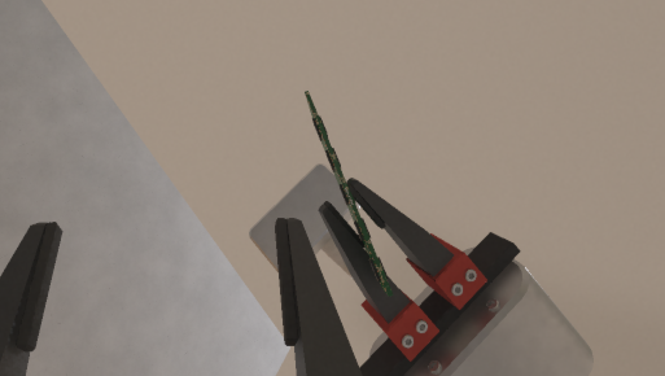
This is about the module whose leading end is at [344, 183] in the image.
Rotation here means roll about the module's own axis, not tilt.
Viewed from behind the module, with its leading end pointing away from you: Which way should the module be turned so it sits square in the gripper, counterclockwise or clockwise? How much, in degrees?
23 degrees clockwise

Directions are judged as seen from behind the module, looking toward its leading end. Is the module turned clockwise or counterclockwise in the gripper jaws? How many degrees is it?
23 degrees counterclockwise
